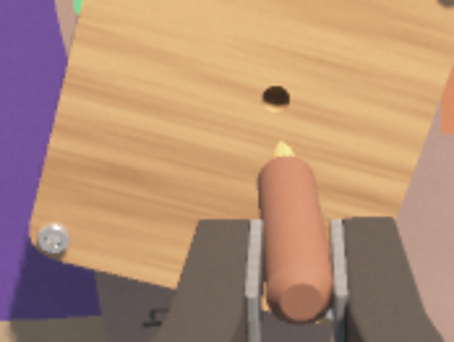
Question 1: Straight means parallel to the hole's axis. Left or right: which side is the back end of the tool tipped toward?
Right
